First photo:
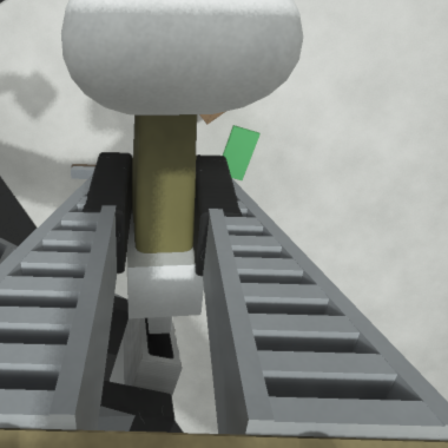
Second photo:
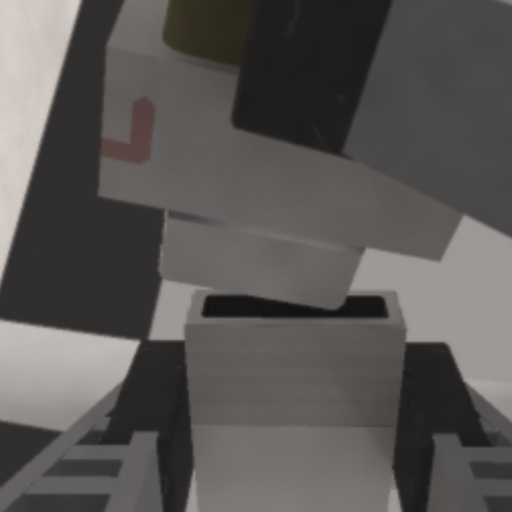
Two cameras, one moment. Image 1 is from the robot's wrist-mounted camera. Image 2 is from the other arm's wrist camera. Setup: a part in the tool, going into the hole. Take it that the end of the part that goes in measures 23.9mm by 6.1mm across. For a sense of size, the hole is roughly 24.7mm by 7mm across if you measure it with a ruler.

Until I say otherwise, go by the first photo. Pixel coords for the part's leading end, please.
[156, 300]

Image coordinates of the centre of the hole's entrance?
[157, 325]

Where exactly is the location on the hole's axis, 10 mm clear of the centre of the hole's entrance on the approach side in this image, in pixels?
[167, 295]

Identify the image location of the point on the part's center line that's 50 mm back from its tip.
[161, 148]

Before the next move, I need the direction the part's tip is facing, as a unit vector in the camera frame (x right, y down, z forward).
[-0.03, 0.87, 0.48]

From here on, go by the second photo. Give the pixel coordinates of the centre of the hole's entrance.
[295, 306]

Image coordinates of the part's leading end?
[252, 280]

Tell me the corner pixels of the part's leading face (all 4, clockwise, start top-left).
[167, 250], [334, 281], [336, 310], [162, 279]

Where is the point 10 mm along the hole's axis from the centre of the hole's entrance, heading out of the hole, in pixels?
[296, 236]

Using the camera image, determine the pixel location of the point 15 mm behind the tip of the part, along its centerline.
[277, 184]

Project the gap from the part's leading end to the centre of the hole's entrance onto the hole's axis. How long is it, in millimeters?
4.2 mm

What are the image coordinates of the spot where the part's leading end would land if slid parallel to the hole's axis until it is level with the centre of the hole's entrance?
[252, 308]

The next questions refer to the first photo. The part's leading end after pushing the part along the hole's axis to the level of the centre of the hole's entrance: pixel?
[152, 312]

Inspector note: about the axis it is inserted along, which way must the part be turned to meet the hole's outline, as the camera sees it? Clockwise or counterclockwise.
clockwise

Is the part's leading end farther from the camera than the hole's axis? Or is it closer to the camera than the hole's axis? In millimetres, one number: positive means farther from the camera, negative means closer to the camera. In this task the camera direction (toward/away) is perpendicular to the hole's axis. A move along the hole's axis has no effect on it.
+5.2

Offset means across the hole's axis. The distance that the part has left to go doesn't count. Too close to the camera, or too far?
Too far.

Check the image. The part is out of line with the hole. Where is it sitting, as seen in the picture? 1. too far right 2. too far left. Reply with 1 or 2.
2

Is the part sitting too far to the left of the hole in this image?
Yes

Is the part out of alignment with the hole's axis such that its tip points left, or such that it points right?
Right

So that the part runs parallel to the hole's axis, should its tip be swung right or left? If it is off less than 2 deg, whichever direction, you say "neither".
Left

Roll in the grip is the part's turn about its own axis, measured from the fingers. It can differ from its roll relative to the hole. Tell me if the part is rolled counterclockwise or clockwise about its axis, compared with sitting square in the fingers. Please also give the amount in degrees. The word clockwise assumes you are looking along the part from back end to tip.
Counterclockwise, 6 deg

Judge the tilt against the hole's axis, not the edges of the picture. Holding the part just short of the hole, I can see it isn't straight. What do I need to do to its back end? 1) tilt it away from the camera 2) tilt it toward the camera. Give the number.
1

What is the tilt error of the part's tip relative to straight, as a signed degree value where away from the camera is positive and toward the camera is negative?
+17°

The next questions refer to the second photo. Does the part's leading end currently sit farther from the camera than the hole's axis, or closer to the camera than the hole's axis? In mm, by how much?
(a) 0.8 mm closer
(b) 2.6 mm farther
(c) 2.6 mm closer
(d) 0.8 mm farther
a
